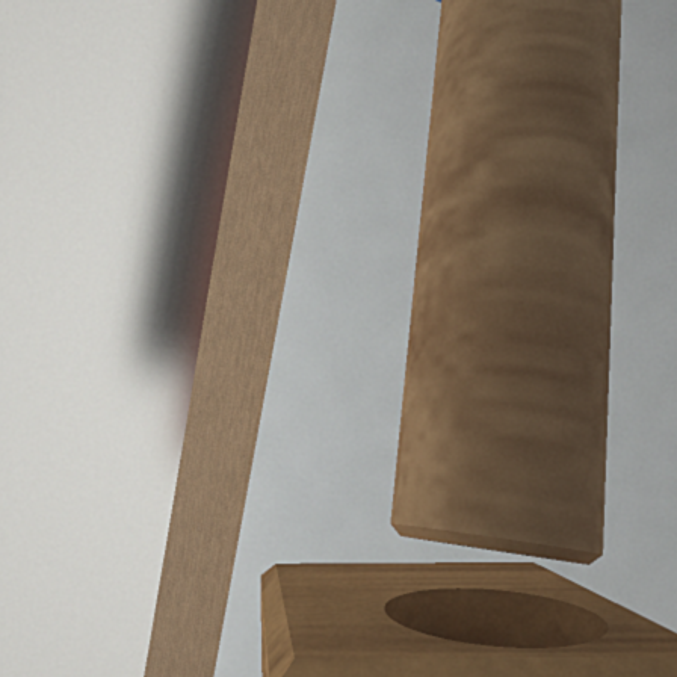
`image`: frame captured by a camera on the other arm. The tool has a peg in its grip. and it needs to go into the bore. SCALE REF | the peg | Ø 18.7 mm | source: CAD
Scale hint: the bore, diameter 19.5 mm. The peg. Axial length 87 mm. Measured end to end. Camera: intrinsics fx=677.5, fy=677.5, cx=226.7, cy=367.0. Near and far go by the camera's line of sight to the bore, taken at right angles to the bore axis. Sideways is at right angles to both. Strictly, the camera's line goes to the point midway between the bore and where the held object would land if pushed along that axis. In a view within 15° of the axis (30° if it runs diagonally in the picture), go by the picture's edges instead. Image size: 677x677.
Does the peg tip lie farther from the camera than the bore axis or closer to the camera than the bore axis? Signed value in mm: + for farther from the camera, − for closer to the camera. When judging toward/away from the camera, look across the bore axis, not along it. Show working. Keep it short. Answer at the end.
Tip at (490, 549), bore at (490, 613)
Gap along the axis ≈ 6.0 mm
Pushed straight in, it lands at (492, 614)
Its miss has a component of 0.6 px closer to the camera
Scale that way ≈ 2.88 px/mm
Offset = 0.6 / 2.88 = 0.2 mm
Answer: -0.2

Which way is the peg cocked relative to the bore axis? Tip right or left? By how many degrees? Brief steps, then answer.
Tip at (490, 549)
50 mm back along its center line: (521, 84)
If it were straight, that would be at (469, 43)
The difference has a component of 54.1 px right
At about 10.39 px/mm, that's 54.1 / 10.39 = 5.2 mm
Its tail end leans asin(5.2 / 50) = 6° that way, so its tip points left
Answer: left, 6 deg

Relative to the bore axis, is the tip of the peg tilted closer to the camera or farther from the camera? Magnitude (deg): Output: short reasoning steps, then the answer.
If it were straight, the peg would be seen about 80° from end-on
It's seen about 90° from end-on
Its tail end leans 90 - 80 = 10° farther from the camera, so its tip points closer to the camera
Answer: closer, 10 deg

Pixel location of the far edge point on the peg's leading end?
(488, 549)

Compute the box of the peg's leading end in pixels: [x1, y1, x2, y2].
[400, 536, 588, 565]

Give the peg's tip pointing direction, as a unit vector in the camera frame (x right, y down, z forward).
[-0.15, 0.97, -0.21]
